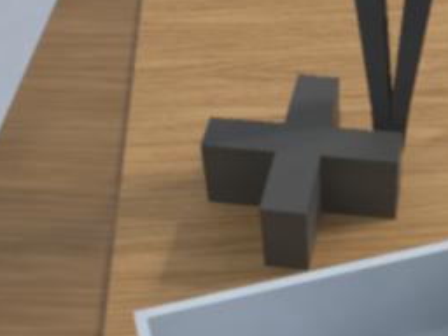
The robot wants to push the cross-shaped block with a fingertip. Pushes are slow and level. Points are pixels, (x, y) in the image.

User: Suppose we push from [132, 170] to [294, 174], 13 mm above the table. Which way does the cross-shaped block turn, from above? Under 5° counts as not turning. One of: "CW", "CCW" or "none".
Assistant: none
